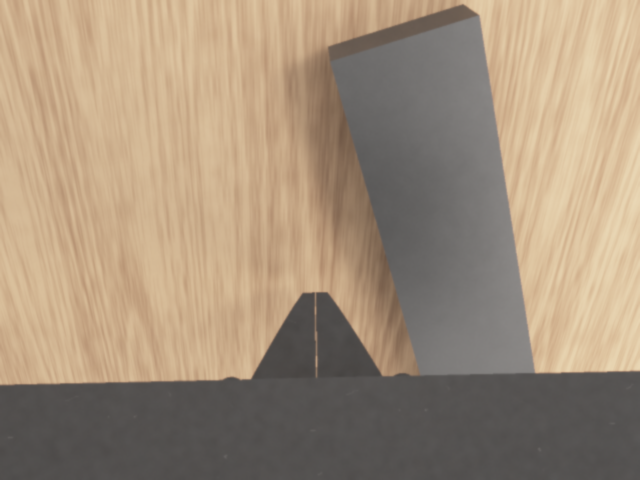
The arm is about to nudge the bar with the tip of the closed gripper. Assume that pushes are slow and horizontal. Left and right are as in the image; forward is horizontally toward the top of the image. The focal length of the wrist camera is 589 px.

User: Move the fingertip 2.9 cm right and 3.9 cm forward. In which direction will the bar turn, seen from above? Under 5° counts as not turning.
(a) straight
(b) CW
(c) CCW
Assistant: b

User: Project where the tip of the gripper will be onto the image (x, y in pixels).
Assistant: (422, 186)
